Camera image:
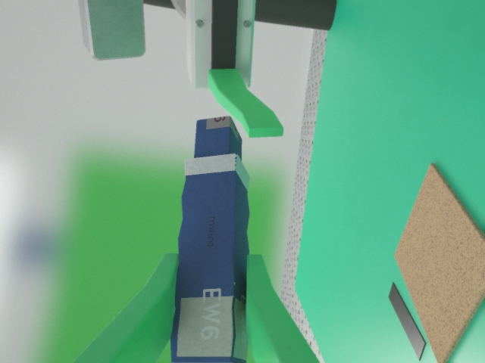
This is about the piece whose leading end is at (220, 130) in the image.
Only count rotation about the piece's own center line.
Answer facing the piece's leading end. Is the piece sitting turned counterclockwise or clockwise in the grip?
Clockwise

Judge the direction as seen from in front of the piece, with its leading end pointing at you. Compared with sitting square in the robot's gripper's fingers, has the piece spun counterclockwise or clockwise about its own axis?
Clockwise

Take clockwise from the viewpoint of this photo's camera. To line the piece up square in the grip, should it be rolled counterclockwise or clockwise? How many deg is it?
Clockwise, 14.6°

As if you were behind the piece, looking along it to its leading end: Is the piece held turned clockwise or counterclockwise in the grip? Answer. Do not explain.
Counterclockwise
